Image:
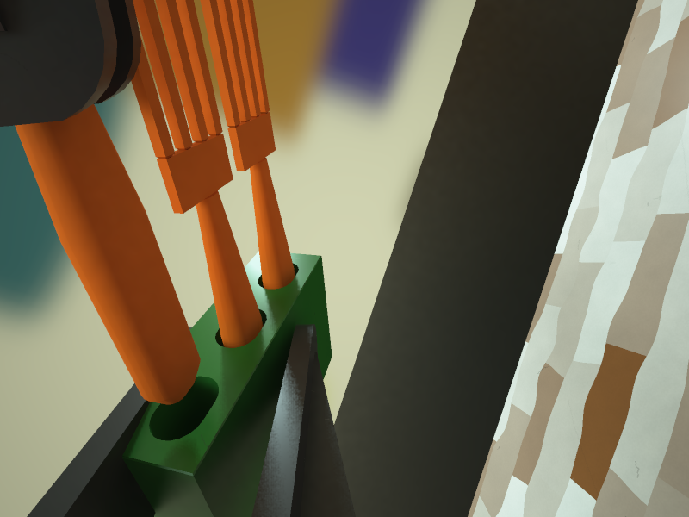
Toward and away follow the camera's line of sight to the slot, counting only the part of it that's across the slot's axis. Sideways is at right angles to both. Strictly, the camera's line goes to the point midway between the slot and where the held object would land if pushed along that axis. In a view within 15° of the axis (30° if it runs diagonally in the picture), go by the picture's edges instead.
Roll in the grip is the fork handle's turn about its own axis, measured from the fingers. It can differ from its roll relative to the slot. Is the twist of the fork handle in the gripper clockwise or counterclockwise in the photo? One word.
clockwise
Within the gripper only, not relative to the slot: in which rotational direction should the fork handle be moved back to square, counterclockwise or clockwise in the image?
Counterclockwise
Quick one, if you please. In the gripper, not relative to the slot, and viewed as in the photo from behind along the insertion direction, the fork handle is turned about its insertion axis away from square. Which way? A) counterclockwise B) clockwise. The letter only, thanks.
B
